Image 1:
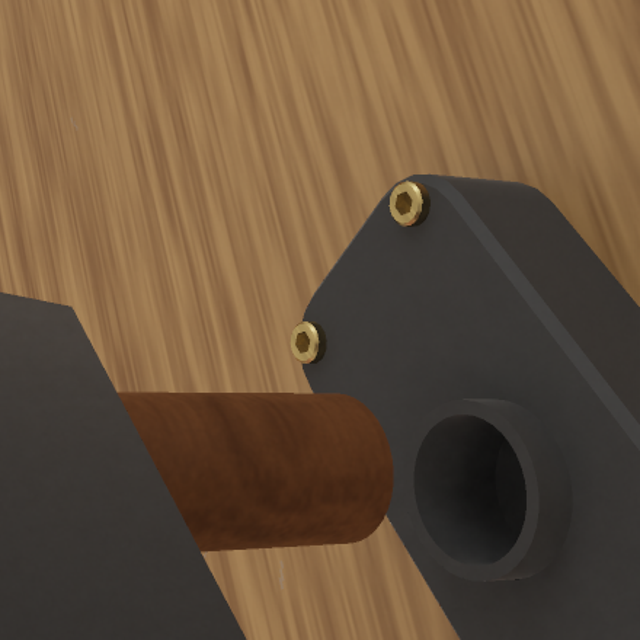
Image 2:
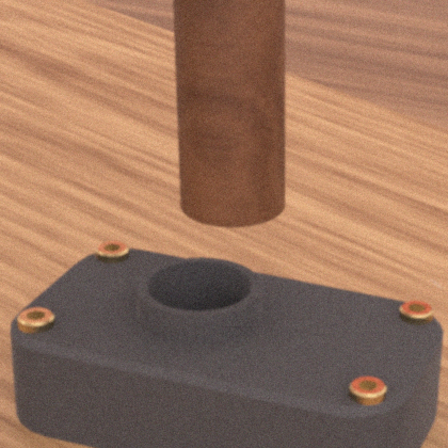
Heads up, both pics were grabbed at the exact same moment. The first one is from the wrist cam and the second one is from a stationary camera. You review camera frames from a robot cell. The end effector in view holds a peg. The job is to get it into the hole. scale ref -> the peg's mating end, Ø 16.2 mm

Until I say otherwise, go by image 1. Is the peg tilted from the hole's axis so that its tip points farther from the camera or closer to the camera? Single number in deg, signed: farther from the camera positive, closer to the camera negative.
1
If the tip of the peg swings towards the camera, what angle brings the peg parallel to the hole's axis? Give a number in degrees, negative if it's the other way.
1
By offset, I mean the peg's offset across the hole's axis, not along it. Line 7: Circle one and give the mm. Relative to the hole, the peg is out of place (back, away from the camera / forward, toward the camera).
Back, away from the camera, 4 mm
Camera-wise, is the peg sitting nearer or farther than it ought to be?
farther
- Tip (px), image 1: (339, 467)
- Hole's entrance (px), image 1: (467, 489)
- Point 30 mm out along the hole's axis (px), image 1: (255, 497)
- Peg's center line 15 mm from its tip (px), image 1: (233, 470)
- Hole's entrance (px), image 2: (199, 285)
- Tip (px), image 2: (233, 204)
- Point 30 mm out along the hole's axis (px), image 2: (198, 110)
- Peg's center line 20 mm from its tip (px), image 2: (230, 84)
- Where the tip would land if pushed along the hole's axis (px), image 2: (232, 285)
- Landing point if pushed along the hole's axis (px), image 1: (436, 465)
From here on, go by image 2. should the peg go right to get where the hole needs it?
no
